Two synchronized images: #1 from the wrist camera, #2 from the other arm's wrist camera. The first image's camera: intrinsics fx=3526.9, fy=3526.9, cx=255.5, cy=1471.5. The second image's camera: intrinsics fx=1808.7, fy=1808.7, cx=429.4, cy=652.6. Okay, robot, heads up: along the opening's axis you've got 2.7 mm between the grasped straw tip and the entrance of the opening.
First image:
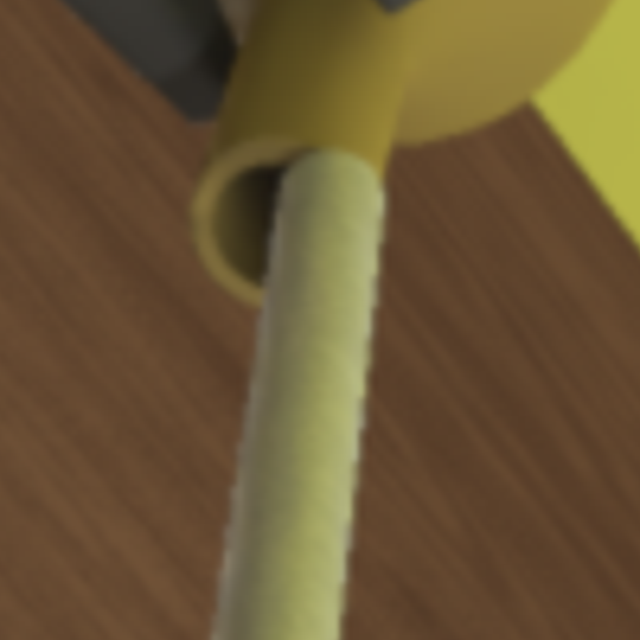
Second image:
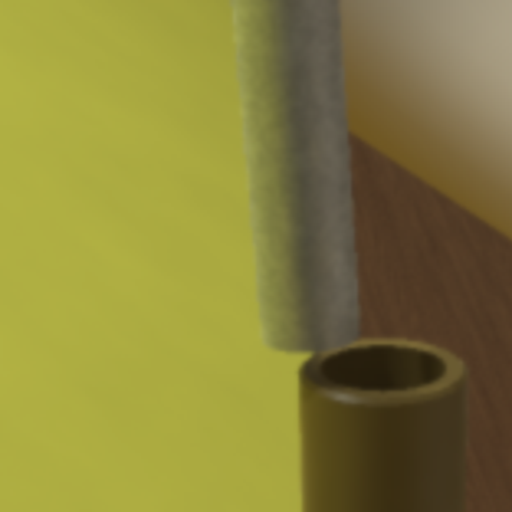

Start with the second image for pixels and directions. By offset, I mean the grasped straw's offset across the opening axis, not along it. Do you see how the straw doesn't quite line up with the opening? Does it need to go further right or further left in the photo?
It needs to go further right.
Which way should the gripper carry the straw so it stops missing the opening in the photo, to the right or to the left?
It should carry it to the right.
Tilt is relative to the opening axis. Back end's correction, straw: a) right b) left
a
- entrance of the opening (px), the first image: x=277, y=227
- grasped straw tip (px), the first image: x=331, y=201
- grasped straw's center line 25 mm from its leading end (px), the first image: x=309, y=371
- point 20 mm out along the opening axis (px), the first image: x=239, y=359
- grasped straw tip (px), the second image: x=311, y=336
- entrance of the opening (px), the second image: x=383, y=367
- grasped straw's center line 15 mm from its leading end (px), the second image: x=295, y=134
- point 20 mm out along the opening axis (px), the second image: x=382, y=101
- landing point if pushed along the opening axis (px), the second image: x=311, y=370
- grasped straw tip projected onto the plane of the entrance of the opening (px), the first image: x=335, y=184
